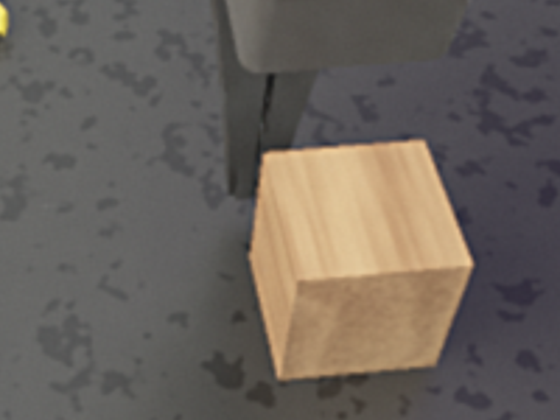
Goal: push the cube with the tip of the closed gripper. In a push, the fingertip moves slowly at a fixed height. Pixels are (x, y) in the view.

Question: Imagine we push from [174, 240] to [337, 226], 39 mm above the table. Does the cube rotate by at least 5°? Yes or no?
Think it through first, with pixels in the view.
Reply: In the view, it goes mostly right.
The center of mass is at [350, 260]. Projected to the push's height, it's at [359, 224].
The push's line passes through the center of mass.
Pushing right, through the center of mass, slides it with almost no turn.
Answer: No
